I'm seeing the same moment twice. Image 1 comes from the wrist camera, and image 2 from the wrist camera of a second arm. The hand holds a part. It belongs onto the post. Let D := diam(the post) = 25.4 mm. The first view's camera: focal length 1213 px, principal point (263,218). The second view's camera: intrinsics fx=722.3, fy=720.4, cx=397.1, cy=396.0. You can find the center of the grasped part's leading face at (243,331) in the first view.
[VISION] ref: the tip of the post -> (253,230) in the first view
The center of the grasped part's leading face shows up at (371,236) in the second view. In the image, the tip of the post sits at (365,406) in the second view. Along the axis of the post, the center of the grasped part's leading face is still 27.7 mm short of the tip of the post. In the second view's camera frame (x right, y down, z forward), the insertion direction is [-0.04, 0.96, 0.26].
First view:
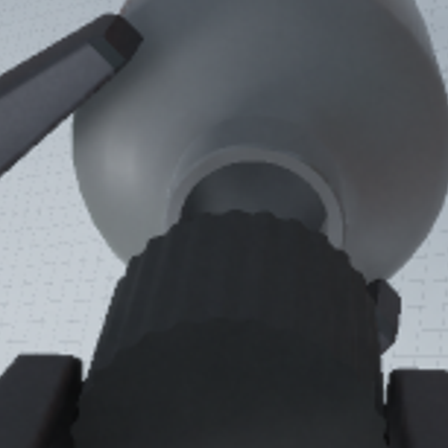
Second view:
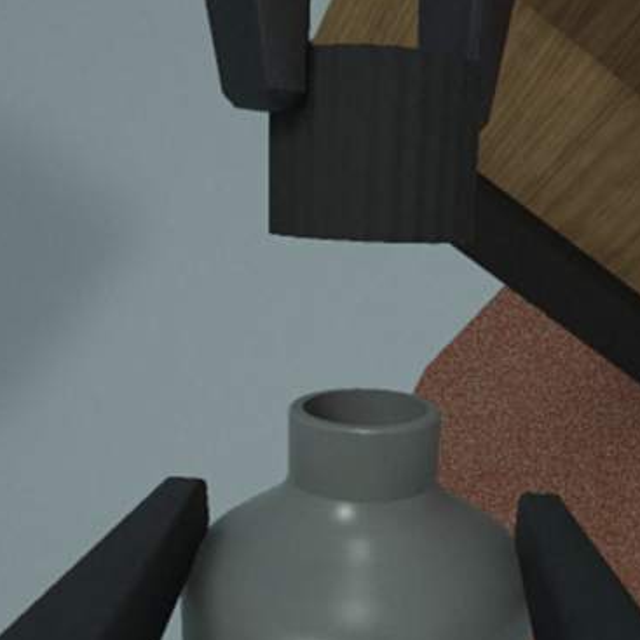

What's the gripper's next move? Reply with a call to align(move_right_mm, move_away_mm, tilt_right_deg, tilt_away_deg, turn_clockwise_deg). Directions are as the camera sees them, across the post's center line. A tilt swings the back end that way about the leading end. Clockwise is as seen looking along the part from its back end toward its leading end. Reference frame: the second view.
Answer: align(0.0, 0.0, 0, 0, 0)
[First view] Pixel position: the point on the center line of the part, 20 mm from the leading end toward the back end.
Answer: (232,429)
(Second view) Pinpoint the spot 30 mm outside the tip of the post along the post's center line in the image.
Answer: (371,221)
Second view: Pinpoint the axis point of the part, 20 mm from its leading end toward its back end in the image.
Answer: (375,99)
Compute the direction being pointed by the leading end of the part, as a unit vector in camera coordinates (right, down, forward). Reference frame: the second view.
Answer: [-0.04, 0.96, 0.26]
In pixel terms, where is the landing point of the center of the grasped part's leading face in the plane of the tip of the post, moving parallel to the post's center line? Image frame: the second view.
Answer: (365,406)
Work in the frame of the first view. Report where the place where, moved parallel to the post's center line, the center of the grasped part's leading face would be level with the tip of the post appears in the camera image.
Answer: (253,230)
